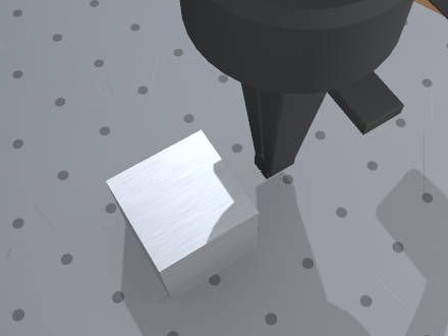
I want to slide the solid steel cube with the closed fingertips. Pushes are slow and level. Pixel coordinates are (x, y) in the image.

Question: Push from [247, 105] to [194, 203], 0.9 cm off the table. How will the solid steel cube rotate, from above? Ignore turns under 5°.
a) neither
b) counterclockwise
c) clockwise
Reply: b
